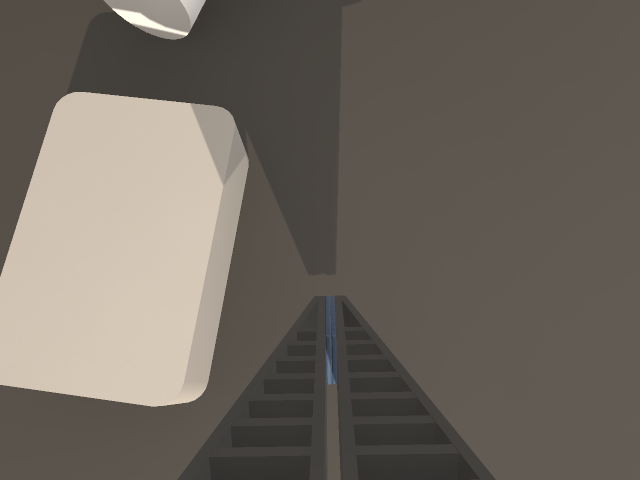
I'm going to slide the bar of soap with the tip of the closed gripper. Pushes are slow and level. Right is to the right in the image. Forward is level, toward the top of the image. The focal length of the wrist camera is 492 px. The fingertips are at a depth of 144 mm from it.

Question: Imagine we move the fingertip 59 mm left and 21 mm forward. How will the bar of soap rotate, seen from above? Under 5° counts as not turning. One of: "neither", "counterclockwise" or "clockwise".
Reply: neither
